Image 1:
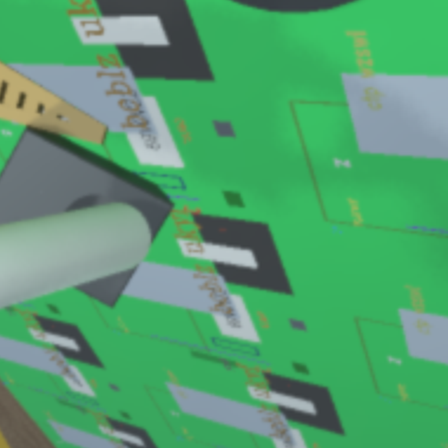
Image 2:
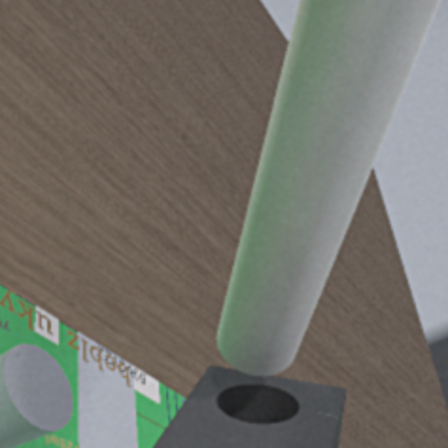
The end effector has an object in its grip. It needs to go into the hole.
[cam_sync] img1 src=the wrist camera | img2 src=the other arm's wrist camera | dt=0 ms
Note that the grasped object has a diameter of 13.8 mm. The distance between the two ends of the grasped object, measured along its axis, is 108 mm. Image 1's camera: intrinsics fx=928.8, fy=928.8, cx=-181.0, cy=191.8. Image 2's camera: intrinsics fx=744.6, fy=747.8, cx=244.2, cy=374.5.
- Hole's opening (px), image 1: (94, 227)
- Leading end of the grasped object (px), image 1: (118, 236)
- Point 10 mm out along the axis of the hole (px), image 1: (96, 235)
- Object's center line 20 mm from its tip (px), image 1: (67, 249)
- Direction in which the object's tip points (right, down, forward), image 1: [0.71, -0.09, 0.70]
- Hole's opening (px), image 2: (257, 403)
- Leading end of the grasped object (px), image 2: (256, 342)
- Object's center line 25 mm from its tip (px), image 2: (290, 240)
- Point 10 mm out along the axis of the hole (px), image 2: (262, 349)
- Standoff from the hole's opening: 9 mm
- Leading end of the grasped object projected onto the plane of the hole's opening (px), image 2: (252, 391)
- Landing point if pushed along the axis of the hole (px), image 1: (115, 228)
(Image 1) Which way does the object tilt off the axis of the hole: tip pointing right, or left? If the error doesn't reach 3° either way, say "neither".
Right
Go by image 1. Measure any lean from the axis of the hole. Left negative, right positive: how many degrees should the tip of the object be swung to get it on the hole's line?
-31°
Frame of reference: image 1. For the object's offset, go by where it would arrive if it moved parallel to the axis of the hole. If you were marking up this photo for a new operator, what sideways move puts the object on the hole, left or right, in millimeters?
Left, 4 mm
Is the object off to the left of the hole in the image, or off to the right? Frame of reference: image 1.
It's off to the right.
